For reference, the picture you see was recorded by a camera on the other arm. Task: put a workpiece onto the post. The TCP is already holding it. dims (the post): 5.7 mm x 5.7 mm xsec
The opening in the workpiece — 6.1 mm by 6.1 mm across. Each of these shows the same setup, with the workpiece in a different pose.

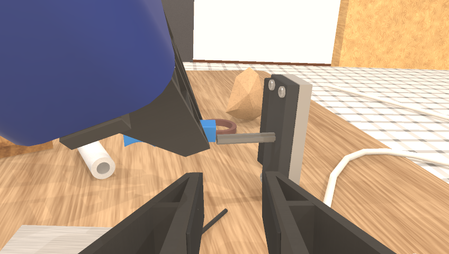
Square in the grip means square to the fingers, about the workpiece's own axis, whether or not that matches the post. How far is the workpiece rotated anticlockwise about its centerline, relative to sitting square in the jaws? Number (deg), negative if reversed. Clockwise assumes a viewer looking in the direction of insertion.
33
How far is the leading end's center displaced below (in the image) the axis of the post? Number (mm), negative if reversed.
-5.3
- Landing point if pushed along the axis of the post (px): (217, 130)
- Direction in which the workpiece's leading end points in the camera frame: [1.00, 0.01, 0.08]
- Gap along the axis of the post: 1.1 mm

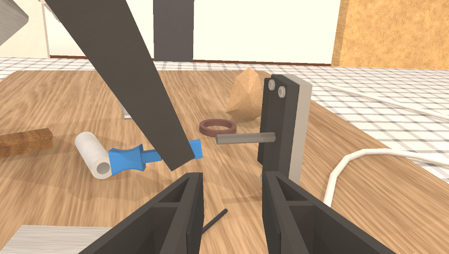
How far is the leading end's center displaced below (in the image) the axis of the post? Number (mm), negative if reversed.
4.8
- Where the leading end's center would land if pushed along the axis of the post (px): (216, 147)
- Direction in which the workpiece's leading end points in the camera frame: [0.99, -0.14, 0.09]
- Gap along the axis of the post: 9.5 mm

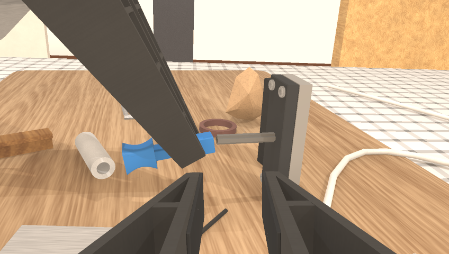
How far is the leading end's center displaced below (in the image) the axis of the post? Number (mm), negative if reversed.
1.2
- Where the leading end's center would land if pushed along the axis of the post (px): (216, 141)
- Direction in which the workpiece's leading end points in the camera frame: [0.97, -0.18, 0.17]
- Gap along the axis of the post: 2.2 mm

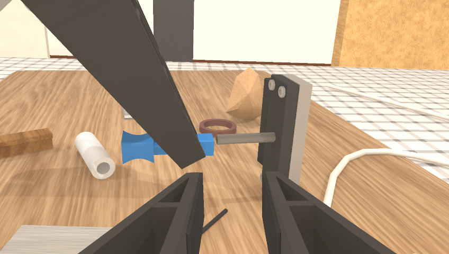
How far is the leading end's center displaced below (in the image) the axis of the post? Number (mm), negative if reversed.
2.8
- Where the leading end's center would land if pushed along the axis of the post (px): (216, 144)
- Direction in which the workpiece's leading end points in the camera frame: [0.98, -0.02, 0.18]
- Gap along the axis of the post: 2.4 mm

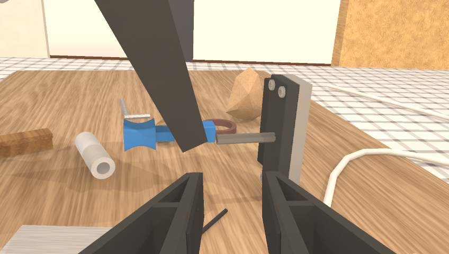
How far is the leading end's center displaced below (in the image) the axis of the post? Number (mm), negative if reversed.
-5.1
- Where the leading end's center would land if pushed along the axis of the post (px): (215, 131)
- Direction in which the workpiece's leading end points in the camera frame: [0.97, -0.04, 0.23]
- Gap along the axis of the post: 1.4 mm
